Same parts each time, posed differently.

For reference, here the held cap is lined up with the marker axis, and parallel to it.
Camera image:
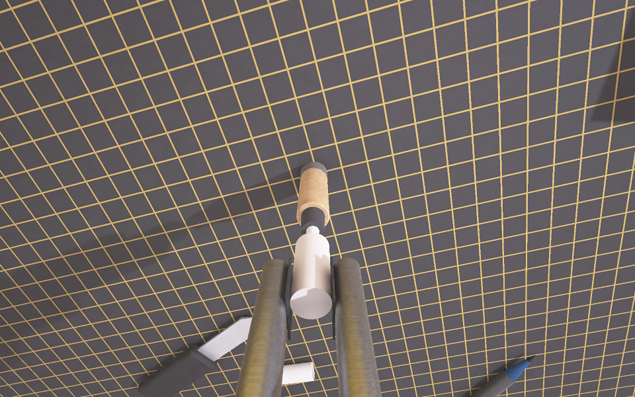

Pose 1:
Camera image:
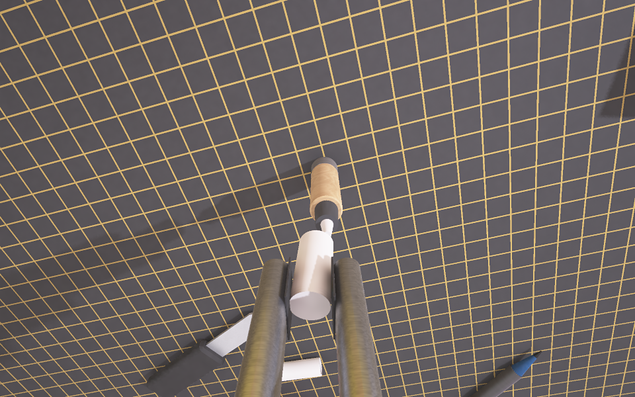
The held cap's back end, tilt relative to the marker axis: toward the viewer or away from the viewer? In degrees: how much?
Away, 4.9°

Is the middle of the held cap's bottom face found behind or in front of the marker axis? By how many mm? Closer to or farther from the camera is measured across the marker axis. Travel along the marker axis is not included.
Behind, 0.2 mm
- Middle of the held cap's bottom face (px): (316, 243)

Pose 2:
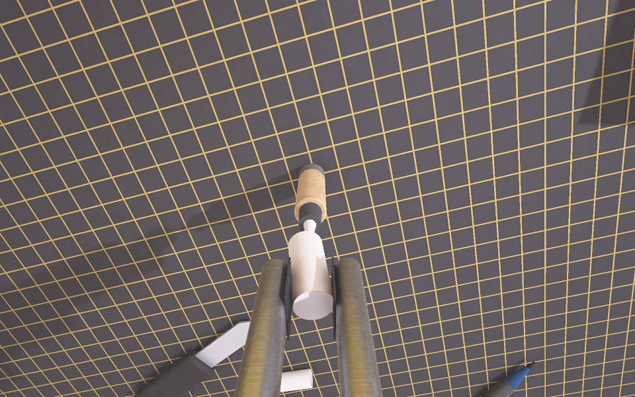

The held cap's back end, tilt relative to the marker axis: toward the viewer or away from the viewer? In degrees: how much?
Away, 6.5°

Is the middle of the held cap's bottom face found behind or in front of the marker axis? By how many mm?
0.0 mm
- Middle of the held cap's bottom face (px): (305, 244)

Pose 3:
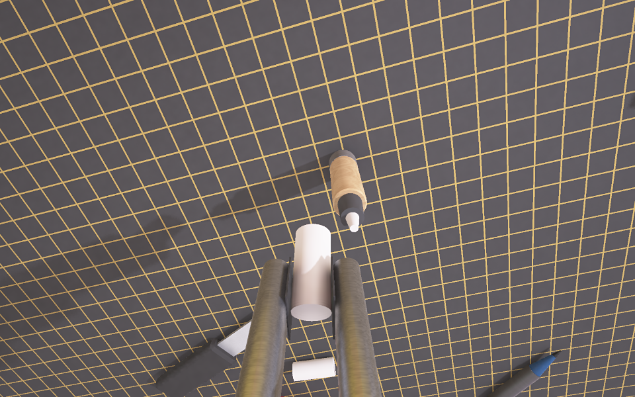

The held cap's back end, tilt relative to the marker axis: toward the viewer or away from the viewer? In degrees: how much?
Away, 21.4°
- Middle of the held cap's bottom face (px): (313, 233)

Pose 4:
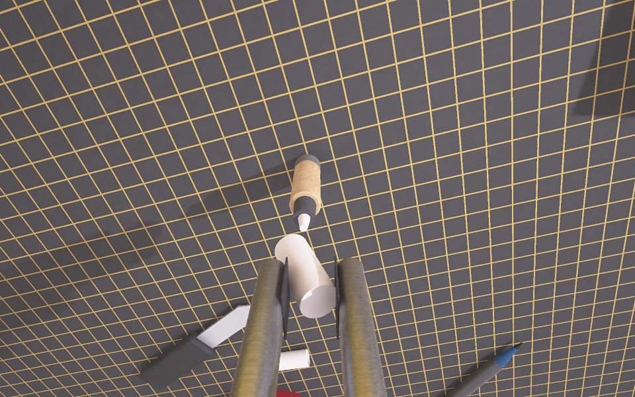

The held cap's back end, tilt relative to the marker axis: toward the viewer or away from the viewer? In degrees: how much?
Toward, 2.7°

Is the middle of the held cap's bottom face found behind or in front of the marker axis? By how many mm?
Behind, 0.6 mm
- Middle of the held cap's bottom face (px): (291, 248)
